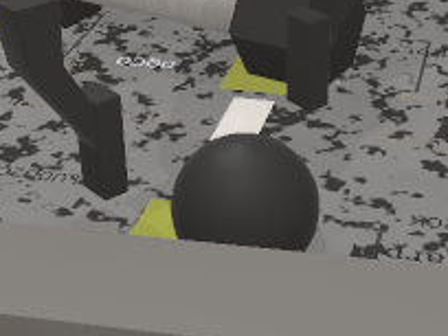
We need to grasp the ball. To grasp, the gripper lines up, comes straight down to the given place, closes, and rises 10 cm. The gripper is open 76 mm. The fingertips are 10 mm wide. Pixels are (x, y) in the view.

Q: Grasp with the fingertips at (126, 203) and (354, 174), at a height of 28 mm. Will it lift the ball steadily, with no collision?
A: Yes
